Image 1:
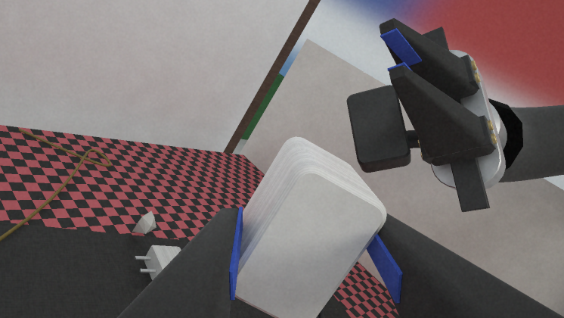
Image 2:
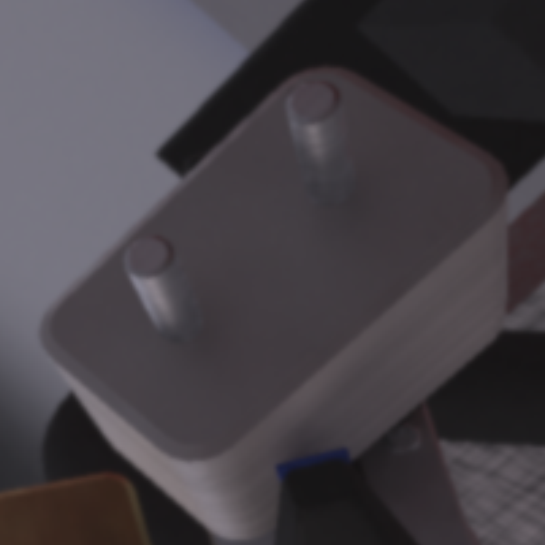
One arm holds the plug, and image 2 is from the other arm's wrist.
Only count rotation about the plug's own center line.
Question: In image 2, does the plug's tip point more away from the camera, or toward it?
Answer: toward
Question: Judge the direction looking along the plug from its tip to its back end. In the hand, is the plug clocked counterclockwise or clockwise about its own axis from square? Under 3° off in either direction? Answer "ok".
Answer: counterclockwise
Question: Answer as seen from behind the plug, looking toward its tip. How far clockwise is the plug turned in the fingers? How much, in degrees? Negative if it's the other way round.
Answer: 30
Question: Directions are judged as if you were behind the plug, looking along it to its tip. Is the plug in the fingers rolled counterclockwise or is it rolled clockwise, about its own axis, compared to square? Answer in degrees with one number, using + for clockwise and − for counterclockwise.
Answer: 30
